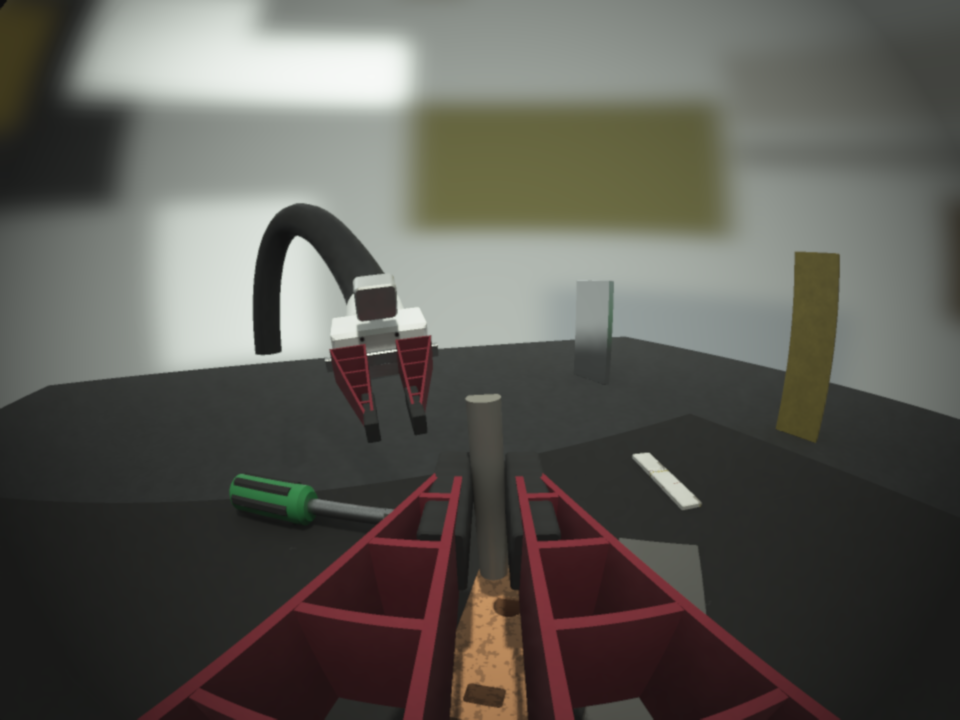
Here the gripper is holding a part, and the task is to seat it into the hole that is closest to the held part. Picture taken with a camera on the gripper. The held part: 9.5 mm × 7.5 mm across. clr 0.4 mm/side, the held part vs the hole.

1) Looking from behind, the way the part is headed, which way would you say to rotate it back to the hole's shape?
Clockwise.
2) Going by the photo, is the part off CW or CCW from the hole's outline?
It's off 12° CCW.
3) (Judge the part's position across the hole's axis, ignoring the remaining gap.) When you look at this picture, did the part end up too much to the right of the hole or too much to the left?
left
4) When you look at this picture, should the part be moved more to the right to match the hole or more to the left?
right
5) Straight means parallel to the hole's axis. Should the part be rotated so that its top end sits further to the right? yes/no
yes
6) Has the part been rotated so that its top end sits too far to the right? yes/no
no
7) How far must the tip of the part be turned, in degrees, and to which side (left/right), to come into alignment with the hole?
3 degrees, left
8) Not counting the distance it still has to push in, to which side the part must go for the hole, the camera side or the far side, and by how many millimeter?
To the camera side, 5.7 mm.
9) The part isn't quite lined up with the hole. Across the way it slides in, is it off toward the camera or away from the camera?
away
